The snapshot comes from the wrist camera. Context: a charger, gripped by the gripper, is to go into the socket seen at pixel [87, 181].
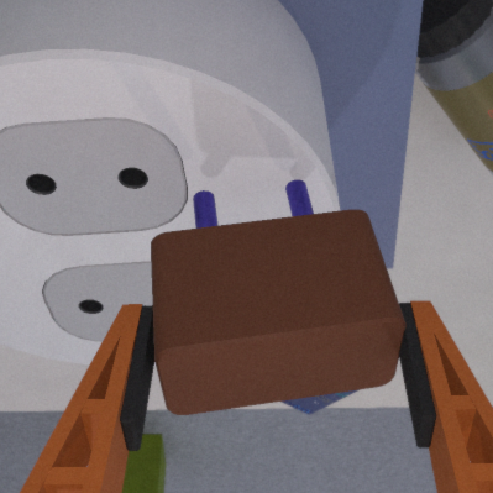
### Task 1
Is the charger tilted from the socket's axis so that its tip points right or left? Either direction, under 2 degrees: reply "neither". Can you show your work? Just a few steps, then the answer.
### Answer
Tip at [249, 190]
30 mm back along its center line: [272, 312]
If it were straight, that would be at [253, 313]
The difference has a component of 18.7 px right
At about 5.69 px/mm, that's 18.7 / 5.69 = 3.3 mm
Its rear end leans asin(3.3 / 30) = 6° that way, so its tip points left
Answer: Left
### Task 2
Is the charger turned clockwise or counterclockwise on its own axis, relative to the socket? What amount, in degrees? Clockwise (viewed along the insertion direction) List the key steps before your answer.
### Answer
Across its tip, its midline runs from [193, 197] to [305, 184]
Matched to the socket, that would run from [193, 199] to [305, 182]
So it's rolled about 2° clockwise
Answer: Clockwise, 2 degrees
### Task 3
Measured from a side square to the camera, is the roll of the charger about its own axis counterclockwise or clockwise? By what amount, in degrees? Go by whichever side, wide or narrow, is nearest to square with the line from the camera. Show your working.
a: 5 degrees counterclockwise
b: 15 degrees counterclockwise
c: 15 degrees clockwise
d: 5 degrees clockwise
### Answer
Across its tip, its midline runs from [193, 197] to [305, 184]
Square to the camera, that would run from [194, 201] to [305, 180]
So it's rolled about 5° clockwise
Answer: d
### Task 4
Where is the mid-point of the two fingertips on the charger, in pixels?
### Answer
[276, 318]
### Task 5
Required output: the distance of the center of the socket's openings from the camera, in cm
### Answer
14.6 cm
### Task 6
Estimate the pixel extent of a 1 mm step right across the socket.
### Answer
5.0
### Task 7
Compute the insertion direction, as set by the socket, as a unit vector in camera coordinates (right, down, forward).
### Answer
[-0.04, -0.70, 0.71]
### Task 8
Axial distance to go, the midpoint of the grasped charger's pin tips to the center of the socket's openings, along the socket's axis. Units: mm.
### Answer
3.0 mm
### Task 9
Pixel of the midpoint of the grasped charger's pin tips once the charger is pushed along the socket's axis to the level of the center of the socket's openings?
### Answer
[249, 180]
